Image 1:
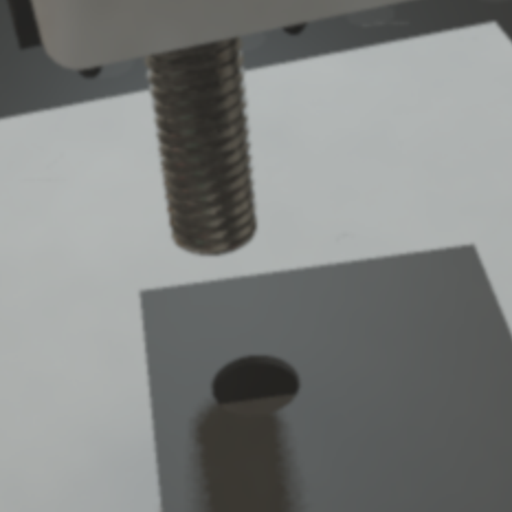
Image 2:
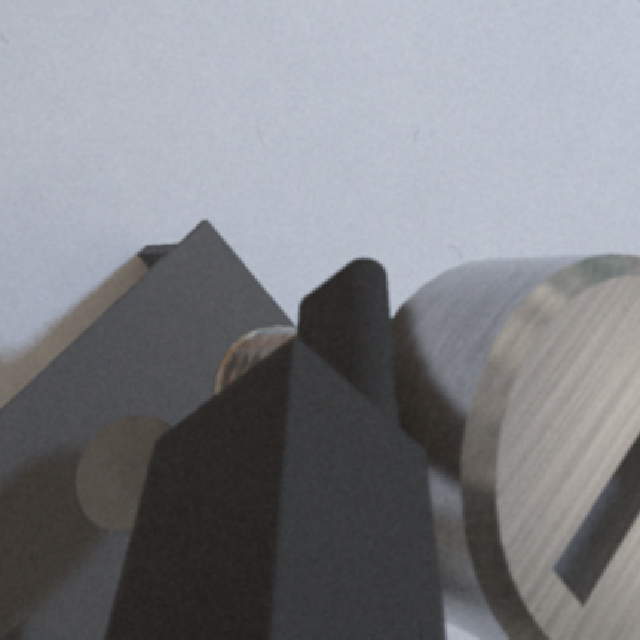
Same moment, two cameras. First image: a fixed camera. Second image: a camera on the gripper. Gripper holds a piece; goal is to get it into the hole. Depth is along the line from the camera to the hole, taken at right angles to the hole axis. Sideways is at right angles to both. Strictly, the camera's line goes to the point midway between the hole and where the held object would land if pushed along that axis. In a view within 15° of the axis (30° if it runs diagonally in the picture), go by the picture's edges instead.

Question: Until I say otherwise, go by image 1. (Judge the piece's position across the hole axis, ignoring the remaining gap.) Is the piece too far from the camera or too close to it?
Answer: Too far from the camera, by 20 mm.
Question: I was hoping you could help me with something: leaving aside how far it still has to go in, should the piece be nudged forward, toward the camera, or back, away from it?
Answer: forward
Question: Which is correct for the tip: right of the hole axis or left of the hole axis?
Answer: Left
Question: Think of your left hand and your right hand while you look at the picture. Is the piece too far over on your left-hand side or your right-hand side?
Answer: It's too far over on the left-hand side.
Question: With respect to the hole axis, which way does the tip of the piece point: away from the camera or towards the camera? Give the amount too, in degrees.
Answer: 1 deg towards
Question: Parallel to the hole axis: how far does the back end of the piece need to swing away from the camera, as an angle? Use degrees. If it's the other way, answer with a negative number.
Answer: -1
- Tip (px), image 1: (214, 231)
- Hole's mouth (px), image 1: (255, 384)
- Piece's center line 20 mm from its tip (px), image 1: (205, 153)
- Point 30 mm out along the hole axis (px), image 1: (245, 281)
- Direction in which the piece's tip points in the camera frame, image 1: [0.08, 0.71, 0.70]
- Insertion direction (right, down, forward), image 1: [0.08, 0.69, 0.72]
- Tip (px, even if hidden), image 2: (268, 388)
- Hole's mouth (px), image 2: (134, 474)
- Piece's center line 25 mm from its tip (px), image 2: (353, 406)
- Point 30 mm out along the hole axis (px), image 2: (197, 512)
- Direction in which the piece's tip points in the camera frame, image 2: [-0.52, 0.08, 0.85]
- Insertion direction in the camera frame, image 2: [-0.50, 0.07, 0.86]
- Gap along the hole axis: 29 mm
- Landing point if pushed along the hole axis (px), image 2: (199, 371)
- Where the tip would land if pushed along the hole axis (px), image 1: (226, 330)
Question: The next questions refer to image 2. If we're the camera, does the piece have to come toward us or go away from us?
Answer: toward us
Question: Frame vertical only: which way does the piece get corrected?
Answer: Toward the bottom
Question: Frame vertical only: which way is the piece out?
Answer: Toward the top
